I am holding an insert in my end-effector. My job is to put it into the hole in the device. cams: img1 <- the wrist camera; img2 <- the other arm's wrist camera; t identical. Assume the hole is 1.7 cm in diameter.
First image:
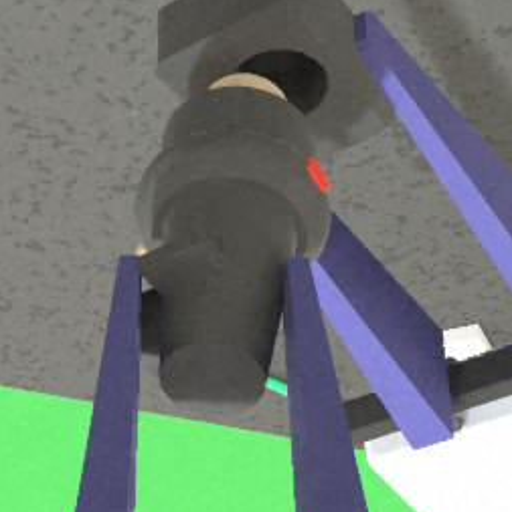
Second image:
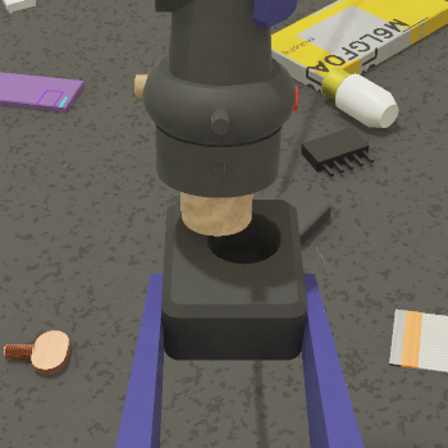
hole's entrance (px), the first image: (279, 86)
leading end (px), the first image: (244, 109)
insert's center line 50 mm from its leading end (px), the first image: (221, 304)
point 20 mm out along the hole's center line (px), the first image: (284, 170)
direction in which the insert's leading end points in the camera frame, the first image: [0.09, -0.67, 0.73]
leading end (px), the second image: (216, 218)
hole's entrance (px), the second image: (243, 236)
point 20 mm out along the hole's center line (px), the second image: (246, 166)
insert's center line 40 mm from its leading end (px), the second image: (220, 40)
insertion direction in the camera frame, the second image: [0.00, 0.67, 0.74]
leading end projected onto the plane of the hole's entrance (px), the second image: (216, 231)
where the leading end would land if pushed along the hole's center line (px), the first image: (244, 94)
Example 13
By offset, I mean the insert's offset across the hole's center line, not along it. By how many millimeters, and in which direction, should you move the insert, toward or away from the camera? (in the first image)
1.4 mm toward the camera
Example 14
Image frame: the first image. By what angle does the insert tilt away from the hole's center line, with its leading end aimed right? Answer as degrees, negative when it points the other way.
5
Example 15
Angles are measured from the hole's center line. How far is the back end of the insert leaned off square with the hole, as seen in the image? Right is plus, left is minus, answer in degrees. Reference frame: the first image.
-5°
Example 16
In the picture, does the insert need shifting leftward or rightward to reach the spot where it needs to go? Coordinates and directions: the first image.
It needs shifting rightward.
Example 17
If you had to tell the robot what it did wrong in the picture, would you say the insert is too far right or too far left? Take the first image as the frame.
I'd say it's too far left.
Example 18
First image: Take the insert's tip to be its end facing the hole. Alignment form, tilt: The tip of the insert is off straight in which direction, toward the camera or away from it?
The tip is off straight by 10° away from the camera.
